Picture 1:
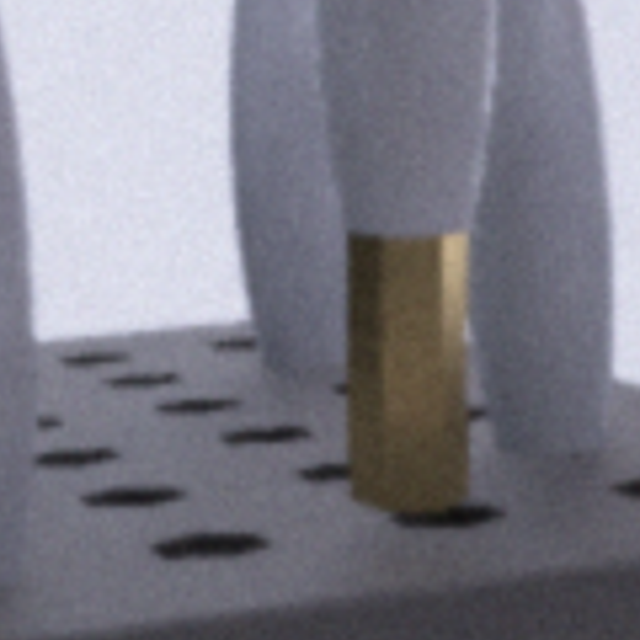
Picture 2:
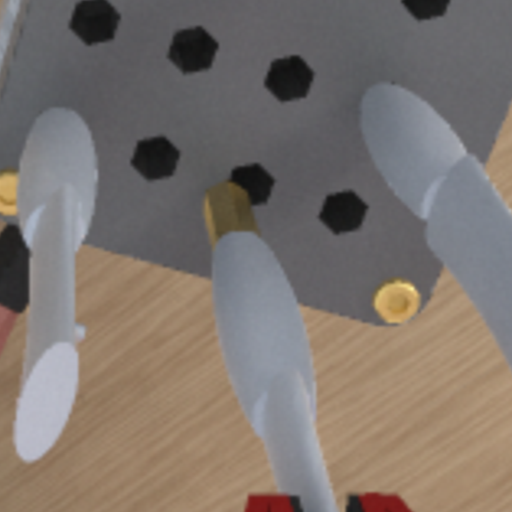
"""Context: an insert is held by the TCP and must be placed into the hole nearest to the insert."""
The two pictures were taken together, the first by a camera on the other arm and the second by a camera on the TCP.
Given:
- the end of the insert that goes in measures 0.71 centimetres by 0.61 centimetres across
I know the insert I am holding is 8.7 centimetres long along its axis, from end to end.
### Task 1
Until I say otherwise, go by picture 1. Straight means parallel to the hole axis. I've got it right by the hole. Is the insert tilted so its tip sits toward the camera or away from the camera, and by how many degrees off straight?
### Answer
Tip away from the camera, 2°

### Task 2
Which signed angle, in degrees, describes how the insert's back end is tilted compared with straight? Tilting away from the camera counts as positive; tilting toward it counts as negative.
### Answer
-2°

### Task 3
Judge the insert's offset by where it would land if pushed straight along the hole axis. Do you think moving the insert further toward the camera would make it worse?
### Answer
Yes

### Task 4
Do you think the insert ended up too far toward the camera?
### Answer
Yes

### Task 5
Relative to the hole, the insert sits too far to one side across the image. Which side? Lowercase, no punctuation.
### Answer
left

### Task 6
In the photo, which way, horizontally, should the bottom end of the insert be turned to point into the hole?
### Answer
Right

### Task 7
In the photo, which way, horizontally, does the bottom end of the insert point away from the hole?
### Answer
Left
